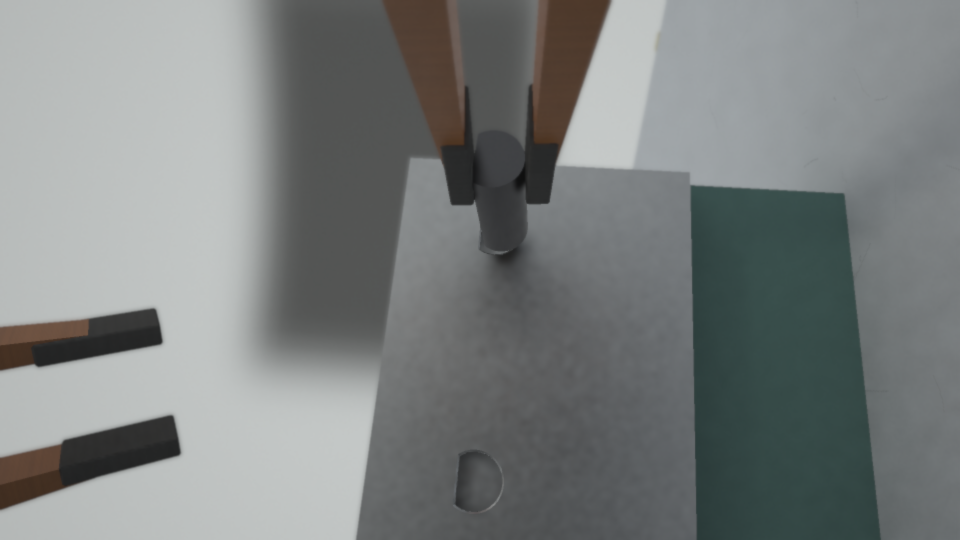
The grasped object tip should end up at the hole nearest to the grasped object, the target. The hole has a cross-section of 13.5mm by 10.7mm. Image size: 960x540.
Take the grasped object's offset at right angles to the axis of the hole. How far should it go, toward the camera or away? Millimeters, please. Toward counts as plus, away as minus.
-2 mm
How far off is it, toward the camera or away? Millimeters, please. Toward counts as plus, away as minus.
+2 mm
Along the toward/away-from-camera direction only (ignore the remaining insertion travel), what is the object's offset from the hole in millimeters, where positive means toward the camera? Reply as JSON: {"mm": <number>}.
{"mm": 2}
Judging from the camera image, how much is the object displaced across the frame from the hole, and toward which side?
2 mm toward the right
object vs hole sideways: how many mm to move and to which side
2 mm, left
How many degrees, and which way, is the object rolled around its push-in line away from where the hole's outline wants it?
3° clockwise.
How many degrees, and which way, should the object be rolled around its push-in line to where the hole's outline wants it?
3° counterclockwise.
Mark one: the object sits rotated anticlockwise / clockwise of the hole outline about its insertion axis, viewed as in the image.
clockwise
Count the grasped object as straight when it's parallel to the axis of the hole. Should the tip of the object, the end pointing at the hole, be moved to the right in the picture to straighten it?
No
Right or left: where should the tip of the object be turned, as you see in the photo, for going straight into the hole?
left
